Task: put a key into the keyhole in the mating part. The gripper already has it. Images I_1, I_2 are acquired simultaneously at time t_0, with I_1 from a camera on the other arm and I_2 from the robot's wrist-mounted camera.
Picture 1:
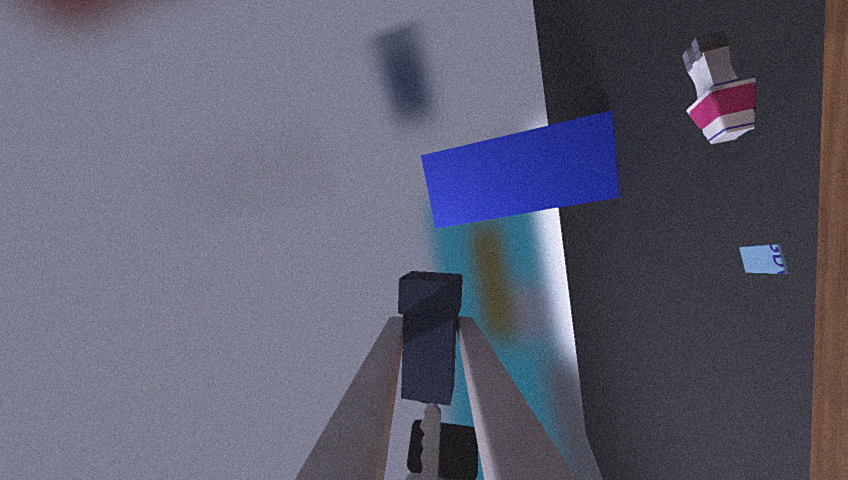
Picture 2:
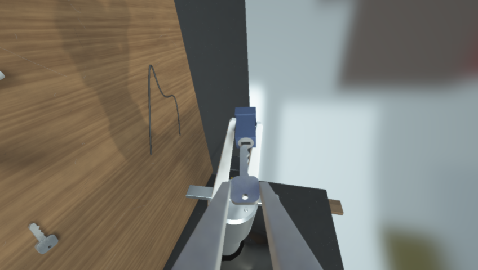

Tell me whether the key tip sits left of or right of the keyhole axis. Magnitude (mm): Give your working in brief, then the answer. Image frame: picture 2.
Tip at [244, 146], keyhole at [245, 143]
Gap along the axis ≈ 4.2 mm
Pushed straight in, it lands at [244, 142]
Its miss has a component of 1.1 px left
Scale that way ≈ 1.18 px/mm
Offset = 1.1 / 1.18 = 0.9 mm
So: 0.9 mm left
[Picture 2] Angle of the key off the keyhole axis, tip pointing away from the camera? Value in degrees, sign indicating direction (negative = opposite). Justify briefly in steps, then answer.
Tip at [244, 146]
30 mm back along its center line: [244, 177]
If it were straight, that would be at [244, 177]
The difference has a component of 0.3 px away from the camera
At about 0.8 px/mm, that's 0.3 / 0.8 = 0.4 mm
Its tail end leans asin(0.4 / 30) = 1° that way, so its tip points towards the camera
So: -1
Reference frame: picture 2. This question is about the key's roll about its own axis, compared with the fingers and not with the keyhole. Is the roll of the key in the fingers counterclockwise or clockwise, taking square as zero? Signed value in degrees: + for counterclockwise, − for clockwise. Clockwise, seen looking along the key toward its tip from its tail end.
3
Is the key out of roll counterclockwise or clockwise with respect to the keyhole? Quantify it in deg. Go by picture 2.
1 deg clockwise
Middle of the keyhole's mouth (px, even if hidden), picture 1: [428, 392]
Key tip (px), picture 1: [431, 402]
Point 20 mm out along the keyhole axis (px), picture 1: [427, 445]
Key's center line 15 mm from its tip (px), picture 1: [429, 441]
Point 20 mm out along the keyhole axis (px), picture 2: [245, 162]
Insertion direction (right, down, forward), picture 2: [0.02, -0.69, 0.73]
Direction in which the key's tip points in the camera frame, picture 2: [0.01, -0.69, 0.72]
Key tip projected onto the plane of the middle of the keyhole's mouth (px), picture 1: [431, 391]
